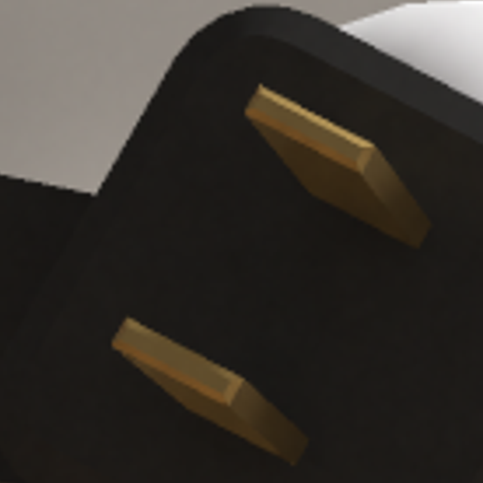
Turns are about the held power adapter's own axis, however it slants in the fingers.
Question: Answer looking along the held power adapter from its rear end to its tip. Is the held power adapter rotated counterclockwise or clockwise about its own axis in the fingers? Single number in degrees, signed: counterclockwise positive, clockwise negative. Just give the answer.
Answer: +16
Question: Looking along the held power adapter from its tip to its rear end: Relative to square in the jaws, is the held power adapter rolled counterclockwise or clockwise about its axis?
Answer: Clockwise
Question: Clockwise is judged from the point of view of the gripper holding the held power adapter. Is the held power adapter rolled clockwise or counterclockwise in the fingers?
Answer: Counterclockwise
